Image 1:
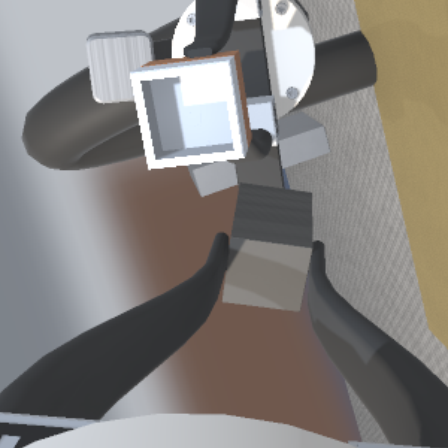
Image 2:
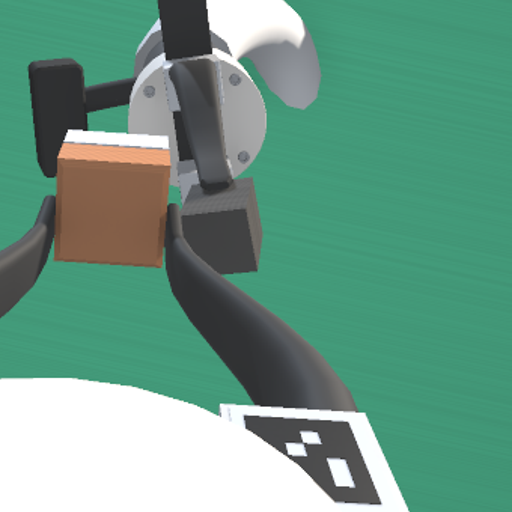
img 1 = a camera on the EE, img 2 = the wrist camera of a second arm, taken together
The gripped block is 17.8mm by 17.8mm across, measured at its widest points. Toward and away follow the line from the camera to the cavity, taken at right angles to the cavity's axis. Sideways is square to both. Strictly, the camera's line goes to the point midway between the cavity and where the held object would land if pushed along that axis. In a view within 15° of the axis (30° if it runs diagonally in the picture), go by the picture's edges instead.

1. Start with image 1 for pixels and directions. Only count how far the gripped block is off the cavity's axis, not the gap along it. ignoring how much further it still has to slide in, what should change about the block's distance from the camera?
make it closer
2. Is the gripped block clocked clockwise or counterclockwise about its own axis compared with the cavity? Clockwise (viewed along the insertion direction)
clockwise
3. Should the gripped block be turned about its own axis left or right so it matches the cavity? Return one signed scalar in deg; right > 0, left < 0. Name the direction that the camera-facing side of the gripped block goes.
-16
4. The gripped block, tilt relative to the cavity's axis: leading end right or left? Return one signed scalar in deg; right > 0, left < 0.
-5
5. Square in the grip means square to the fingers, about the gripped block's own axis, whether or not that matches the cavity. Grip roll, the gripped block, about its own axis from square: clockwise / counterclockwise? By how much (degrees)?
clockwise, 4°
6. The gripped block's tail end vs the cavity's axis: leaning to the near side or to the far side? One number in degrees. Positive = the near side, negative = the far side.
-11
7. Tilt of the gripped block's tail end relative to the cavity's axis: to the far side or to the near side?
far side
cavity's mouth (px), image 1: (187, 116)
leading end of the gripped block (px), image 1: (271, 217)
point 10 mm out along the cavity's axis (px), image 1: (180, 125)
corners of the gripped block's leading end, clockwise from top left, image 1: (240, 182), (312, 192), (300, 251), (231, 242)
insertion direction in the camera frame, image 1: [0.01, -0.28, 0.96]
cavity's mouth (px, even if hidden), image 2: (115, 179)
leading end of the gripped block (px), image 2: (217, 244)
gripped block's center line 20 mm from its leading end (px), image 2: (225, 214)
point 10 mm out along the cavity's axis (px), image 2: (117, 166)
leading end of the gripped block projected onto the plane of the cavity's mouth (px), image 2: (218, 247)
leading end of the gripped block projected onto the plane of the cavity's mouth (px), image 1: (271, 214)
